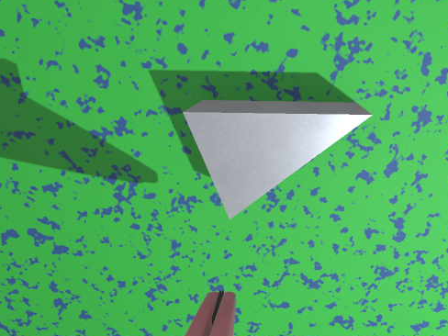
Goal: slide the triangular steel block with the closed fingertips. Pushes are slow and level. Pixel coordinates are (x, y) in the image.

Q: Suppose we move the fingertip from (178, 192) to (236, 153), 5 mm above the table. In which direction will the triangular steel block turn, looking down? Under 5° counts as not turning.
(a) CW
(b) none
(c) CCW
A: b
